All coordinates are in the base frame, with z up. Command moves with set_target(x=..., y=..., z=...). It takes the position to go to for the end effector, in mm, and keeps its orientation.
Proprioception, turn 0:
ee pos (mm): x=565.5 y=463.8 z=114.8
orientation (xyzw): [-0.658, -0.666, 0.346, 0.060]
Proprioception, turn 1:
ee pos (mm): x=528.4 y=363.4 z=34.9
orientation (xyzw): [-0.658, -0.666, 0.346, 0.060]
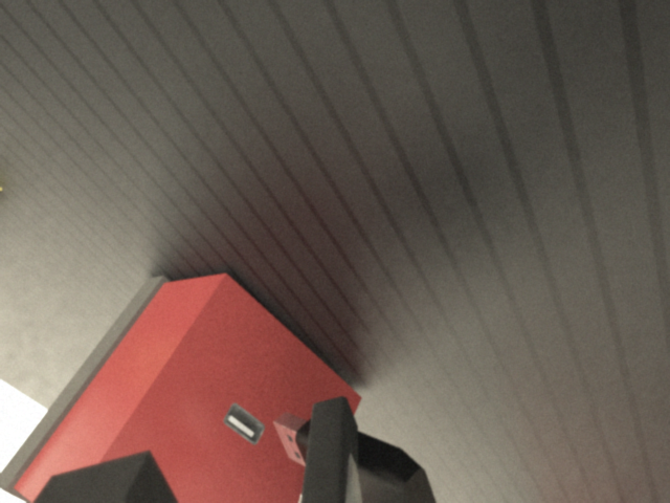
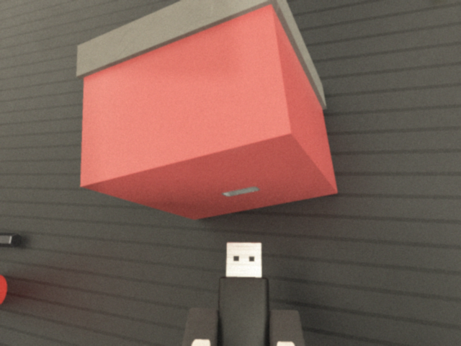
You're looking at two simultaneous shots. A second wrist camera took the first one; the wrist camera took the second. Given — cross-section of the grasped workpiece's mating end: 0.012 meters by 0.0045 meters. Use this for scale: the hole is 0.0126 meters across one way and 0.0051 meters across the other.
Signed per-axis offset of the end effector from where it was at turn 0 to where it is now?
x=-37.1 y=-100.4 z=-79.9
